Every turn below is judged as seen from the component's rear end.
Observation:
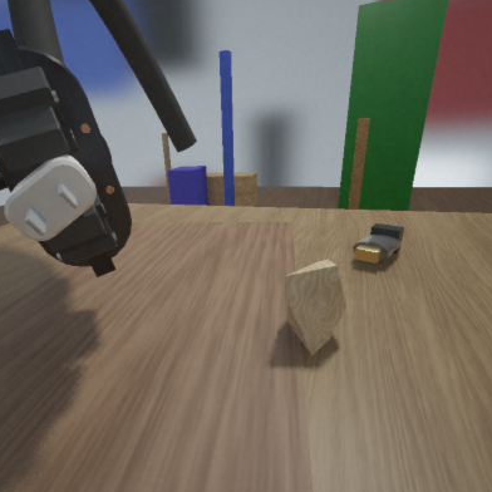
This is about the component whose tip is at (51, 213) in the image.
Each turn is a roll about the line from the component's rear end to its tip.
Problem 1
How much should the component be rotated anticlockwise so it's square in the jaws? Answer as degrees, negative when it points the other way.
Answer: 19
